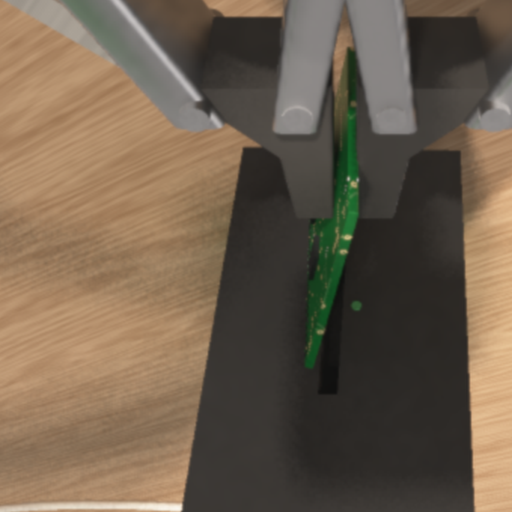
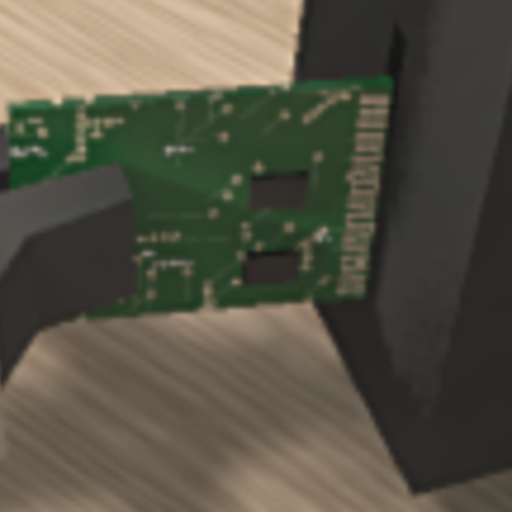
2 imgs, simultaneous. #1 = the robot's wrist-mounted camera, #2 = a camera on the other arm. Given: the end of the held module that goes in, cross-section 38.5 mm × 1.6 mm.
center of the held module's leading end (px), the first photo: [310, 286]
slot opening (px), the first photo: [333, 305]
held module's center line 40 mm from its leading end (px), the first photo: [344, 155]
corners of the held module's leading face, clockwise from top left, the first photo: [309, 214], [316, 215], [312, 368], [304, 367]
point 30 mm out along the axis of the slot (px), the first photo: [327, 214]
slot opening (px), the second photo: [379, 145]
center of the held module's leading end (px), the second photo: [377, 191]
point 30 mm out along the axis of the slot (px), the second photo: [166, 192]
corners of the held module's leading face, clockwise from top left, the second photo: [391, 76], [394, 84], [365, 297], [362, 288]
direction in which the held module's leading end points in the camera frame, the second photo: [0.99, -0.05, 0.13]
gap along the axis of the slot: 2.1 mm
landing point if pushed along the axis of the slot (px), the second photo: [392, 188]
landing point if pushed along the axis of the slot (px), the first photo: [311, 292]
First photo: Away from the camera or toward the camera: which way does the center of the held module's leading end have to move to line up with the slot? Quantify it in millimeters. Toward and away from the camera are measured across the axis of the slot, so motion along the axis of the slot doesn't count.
toward, 3.8 mm
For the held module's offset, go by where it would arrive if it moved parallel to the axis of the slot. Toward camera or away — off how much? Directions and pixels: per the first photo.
3.8 mm away from the camera.
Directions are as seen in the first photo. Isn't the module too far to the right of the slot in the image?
No
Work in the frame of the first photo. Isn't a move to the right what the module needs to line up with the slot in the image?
Yes
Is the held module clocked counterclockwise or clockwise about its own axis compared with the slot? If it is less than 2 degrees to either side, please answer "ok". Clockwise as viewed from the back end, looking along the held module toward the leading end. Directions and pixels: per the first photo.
counterclockwise
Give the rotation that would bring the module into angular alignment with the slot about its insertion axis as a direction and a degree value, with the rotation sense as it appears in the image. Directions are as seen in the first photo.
clockwise 3 deg
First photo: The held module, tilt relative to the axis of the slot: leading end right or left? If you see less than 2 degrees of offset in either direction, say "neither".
left
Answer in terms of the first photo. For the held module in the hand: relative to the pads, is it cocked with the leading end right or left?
left
